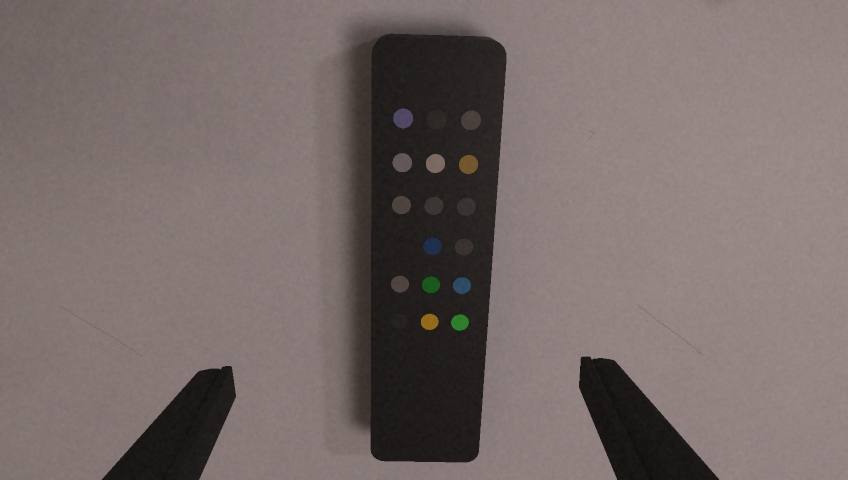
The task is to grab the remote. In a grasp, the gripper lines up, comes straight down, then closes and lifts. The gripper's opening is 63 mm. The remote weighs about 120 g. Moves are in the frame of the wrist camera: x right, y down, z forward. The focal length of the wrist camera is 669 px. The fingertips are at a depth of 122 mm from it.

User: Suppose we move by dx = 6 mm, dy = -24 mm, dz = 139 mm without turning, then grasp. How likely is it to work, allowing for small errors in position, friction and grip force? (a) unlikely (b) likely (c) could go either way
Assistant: b
